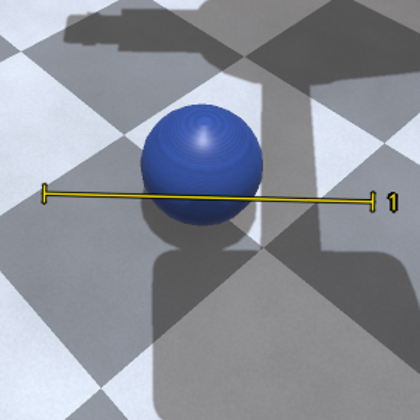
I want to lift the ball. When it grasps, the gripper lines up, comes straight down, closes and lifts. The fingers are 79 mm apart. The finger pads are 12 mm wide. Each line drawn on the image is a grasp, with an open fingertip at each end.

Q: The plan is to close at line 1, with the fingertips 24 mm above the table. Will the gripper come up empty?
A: Yes
